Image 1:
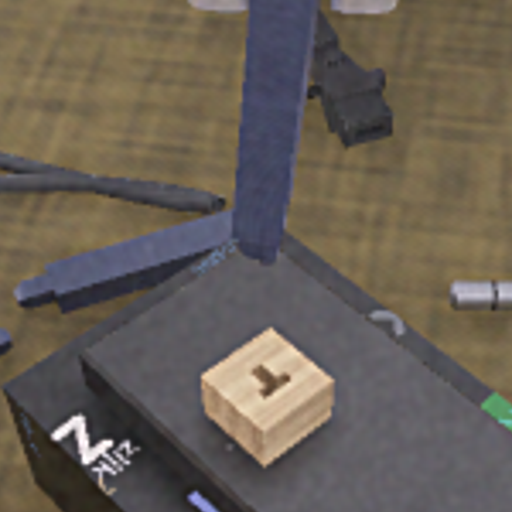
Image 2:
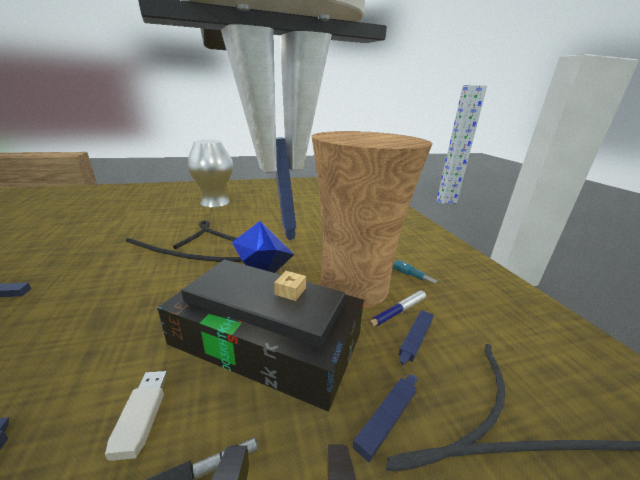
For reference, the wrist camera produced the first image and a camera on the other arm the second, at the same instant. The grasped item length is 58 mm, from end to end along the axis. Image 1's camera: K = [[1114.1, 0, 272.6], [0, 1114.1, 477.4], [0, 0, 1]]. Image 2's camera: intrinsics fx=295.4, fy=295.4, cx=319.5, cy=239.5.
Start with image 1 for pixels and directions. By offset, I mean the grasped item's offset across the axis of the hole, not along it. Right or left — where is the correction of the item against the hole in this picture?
Right

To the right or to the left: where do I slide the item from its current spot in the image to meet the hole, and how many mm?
To the right, 0.9 mm

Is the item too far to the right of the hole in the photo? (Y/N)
N

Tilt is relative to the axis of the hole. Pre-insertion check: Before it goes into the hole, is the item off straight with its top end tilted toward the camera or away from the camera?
Its top end is tilted 5° toward the camera.

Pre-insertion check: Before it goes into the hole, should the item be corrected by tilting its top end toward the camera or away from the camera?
Its top end should be tilted 5° away from the camera.

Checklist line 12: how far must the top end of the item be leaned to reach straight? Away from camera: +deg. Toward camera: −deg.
5°

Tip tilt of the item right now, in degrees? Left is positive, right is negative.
+5°

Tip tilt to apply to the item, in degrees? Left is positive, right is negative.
-5°

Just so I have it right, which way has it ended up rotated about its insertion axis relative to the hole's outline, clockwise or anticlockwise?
Anticlockwise
